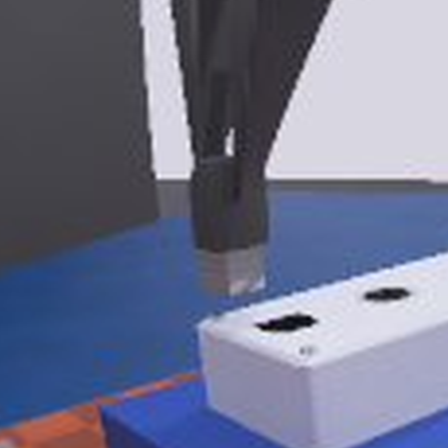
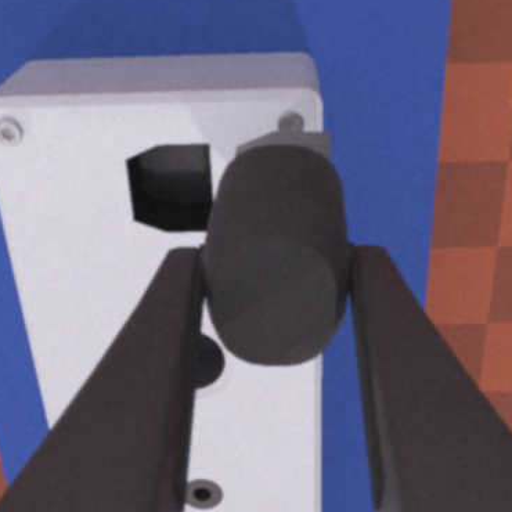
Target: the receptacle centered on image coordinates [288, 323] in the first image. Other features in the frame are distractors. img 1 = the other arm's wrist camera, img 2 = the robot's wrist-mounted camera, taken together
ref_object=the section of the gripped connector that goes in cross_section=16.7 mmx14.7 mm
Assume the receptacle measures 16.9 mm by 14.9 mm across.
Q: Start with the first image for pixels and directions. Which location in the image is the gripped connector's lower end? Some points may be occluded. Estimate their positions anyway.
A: (235, 287)
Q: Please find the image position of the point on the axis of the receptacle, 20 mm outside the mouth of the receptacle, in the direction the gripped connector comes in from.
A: (281, 255)
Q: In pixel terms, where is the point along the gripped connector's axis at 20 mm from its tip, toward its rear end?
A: (230, 221)
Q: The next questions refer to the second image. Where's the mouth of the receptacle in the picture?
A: (171, 190)
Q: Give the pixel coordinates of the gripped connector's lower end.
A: (283, 179)
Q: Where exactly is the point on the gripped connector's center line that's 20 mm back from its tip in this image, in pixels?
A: (279, 235)
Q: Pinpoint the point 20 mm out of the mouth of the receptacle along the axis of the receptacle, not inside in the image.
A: (155, 240)
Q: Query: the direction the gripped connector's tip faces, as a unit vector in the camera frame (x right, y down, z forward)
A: [0.04, -0.52, 0.85]
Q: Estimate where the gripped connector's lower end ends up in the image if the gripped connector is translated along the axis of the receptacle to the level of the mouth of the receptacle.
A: (282, 161)
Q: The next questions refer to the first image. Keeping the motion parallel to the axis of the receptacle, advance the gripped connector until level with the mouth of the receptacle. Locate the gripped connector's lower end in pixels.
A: (238, 315)
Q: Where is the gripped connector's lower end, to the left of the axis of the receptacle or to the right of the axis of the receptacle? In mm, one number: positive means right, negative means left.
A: -14.3
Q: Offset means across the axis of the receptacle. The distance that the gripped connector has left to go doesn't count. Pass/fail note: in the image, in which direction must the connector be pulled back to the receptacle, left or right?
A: Right
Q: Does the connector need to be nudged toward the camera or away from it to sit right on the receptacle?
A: Toward it
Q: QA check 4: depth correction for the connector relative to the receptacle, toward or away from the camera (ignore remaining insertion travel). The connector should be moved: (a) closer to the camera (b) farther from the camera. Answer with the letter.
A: a
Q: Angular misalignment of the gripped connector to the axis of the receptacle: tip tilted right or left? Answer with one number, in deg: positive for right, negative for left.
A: -2
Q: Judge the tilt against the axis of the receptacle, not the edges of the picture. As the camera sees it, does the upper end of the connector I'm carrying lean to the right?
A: Yes
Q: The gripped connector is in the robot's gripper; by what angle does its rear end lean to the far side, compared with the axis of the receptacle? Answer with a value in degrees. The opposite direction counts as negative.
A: -1
